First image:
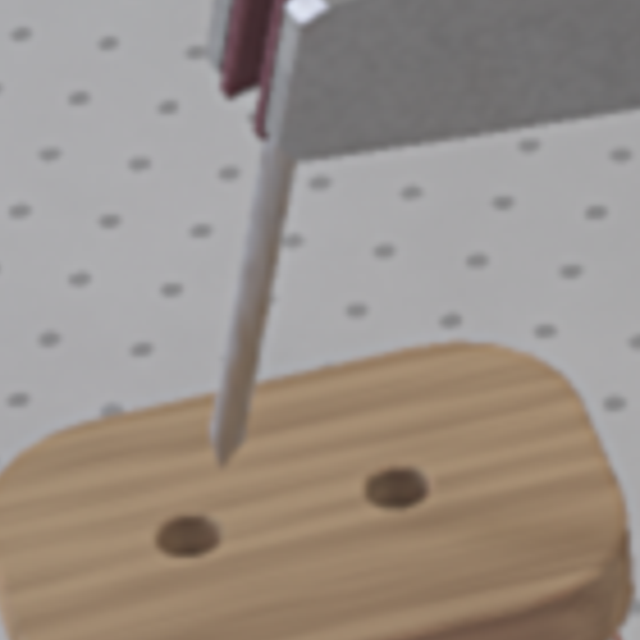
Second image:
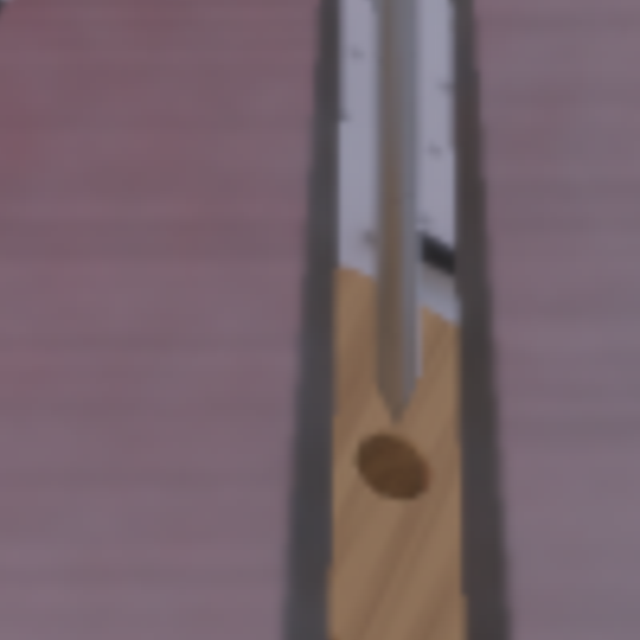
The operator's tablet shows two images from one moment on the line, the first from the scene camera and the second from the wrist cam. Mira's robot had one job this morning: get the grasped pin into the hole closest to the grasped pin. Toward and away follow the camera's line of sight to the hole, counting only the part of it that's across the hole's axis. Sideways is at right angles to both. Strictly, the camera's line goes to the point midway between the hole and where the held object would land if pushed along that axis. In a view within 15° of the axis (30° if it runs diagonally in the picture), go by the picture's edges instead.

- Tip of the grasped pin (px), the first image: (221, 466)
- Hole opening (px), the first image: (189, 534)
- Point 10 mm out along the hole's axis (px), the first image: (173, 433)
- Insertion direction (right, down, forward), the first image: [0.07, 0.68, 0.73]
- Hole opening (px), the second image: (392, 465)
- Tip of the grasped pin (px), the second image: (396, 423)
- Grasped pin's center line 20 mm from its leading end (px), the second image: (396, 206)
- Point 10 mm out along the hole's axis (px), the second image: (445, 370)
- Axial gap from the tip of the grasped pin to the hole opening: 6.8 mm
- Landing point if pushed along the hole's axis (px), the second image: (361, 487)
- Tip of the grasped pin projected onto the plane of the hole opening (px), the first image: (231, 535)

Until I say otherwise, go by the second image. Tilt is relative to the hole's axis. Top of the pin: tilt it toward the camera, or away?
Away

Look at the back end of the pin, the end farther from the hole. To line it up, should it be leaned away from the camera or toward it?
Away

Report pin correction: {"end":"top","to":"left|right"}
{"end":"top","to":"right"}

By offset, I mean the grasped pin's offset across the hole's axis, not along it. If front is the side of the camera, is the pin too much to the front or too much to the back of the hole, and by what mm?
Too much to the front, 3.2 mm.

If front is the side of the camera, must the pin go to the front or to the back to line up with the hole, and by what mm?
To the back, 3.2 mm.

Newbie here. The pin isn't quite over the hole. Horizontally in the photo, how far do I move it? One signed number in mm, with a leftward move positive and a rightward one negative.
-1.1 mm

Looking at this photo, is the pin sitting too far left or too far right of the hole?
It's sitting too far left.
